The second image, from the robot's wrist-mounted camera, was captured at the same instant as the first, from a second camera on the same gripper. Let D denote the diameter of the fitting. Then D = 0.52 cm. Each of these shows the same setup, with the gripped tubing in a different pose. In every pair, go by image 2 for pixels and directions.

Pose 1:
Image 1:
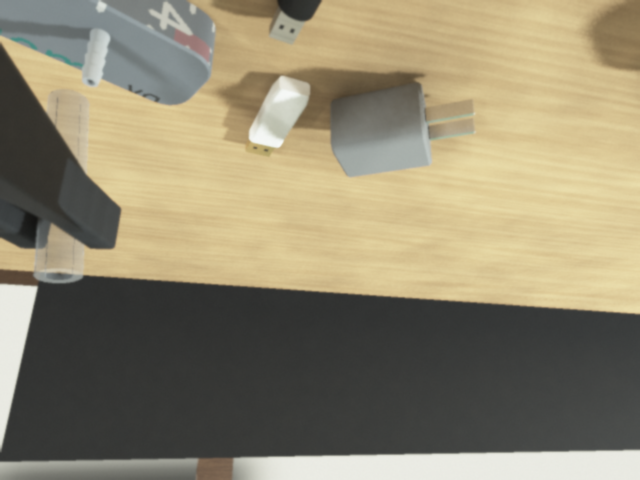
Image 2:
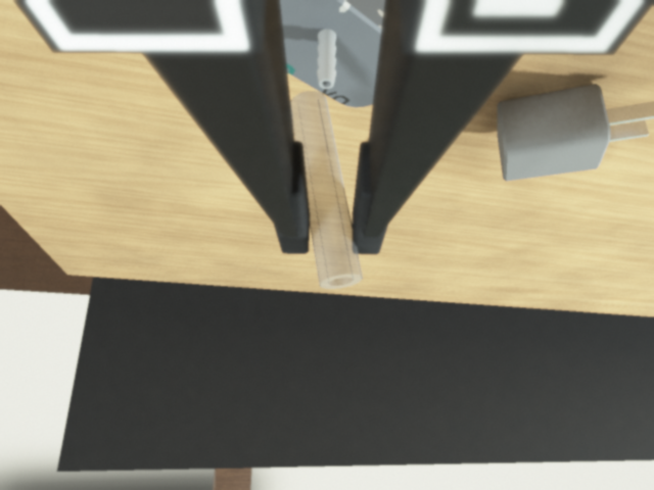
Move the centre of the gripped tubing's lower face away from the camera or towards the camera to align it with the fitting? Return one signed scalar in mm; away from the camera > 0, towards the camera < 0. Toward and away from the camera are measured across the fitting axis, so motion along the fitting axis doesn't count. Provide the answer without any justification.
-0.4

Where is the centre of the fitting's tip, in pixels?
[326, 84]

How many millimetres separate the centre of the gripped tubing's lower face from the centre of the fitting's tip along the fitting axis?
5.9 mm

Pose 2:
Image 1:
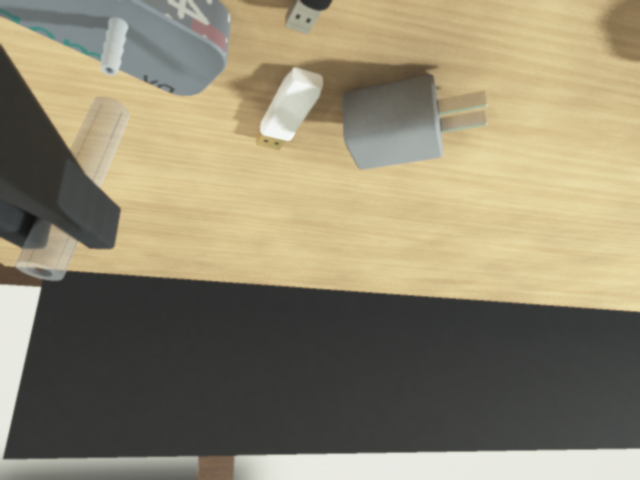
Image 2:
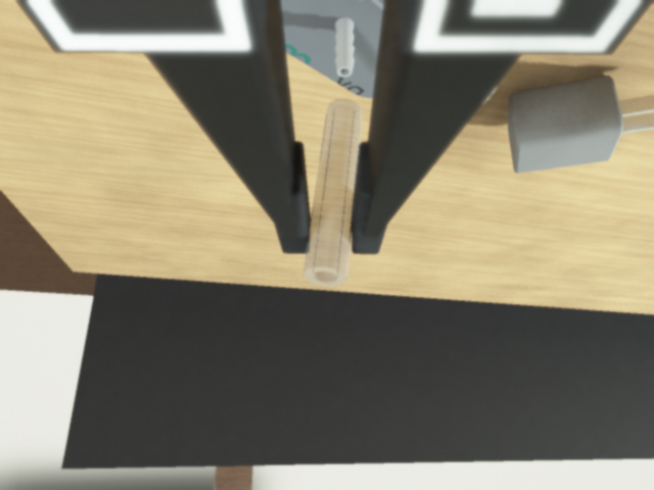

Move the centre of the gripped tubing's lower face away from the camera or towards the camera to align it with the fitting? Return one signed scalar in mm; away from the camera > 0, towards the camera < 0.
-5.2

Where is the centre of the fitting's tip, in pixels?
[344, 72]

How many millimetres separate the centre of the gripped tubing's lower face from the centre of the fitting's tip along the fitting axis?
8.9 mm

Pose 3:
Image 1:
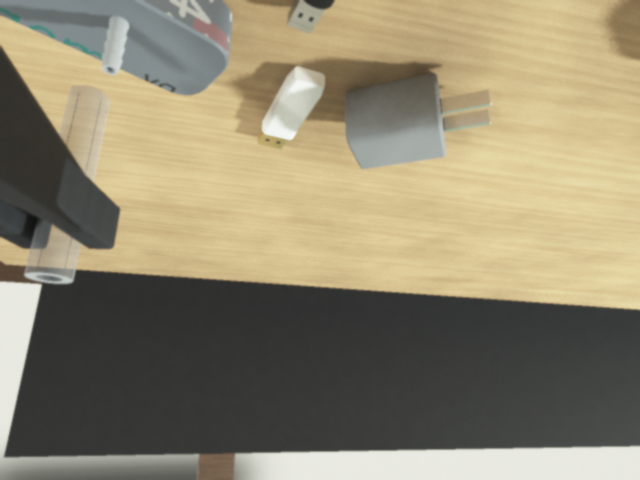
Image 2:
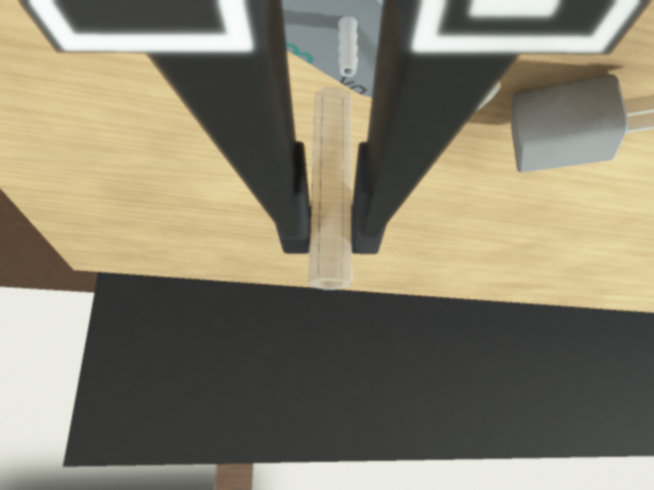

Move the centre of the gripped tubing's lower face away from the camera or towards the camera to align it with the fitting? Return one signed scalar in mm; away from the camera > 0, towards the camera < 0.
-0.2

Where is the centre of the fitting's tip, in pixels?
[348, 71]

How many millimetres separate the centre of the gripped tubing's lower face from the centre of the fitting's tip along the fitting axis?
8.3 mm

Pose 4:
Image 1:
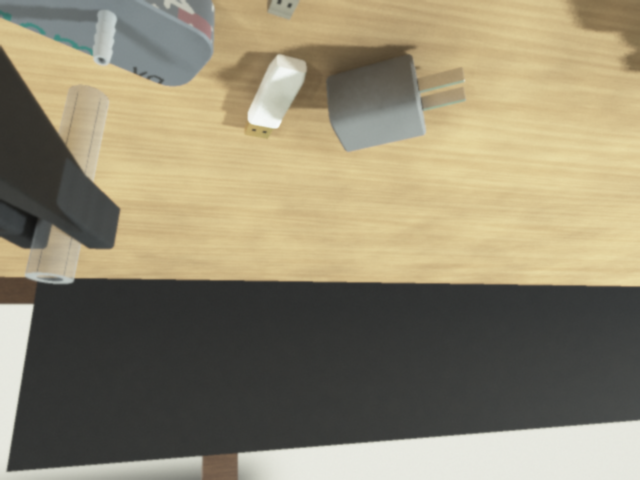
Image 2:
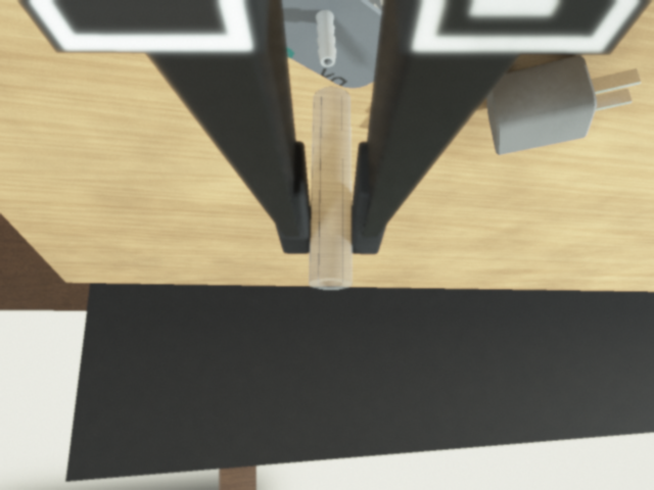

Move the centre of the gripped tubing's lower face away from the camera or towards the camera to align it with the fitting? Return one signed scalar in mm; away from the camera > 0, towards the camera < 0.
3.9

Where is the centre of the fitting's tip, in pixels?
[327, 61]

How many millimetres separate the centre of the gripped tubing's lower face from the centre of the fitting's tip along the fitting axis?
15.3 mm

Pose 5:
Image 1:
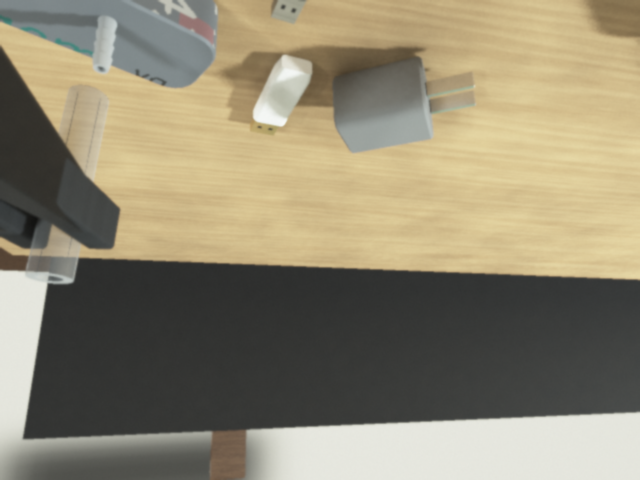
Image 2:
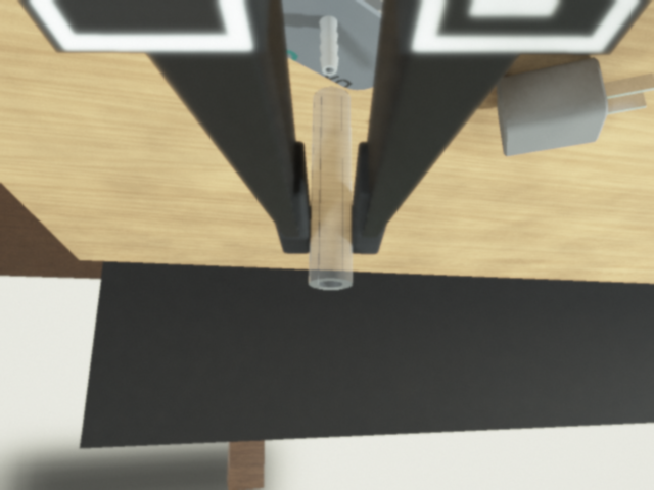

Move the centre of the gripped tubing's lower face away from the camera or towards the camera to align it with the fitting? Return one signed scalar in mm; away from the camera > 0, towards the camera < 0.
4.3

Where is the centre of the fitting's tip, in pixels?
[329, 70]

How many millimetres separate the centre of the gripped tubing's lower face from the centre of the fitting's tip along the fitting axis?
11.8 mm

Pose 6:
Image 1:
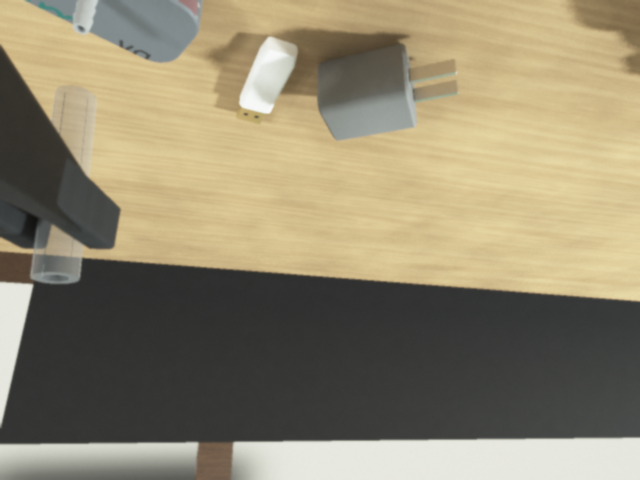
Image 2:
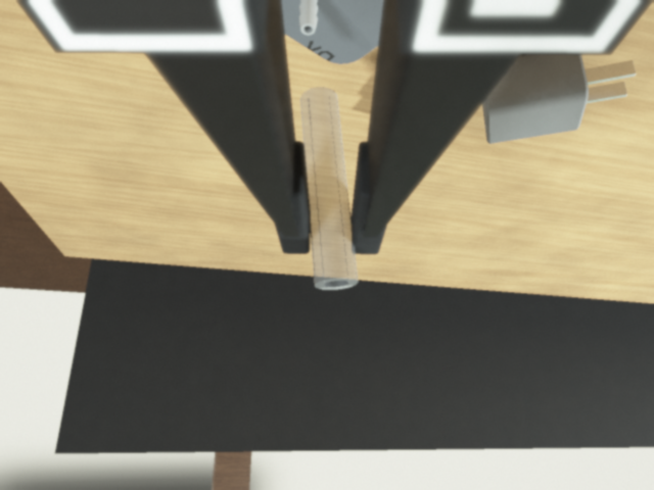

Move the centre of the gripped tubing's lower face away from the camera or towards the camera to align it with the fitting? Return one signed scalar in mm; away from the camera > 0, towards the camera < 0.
0.4

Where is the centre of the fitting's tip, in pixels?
[308, 29]

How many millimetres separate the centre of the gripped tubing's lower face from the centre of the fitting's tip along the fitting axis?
23.4 mm
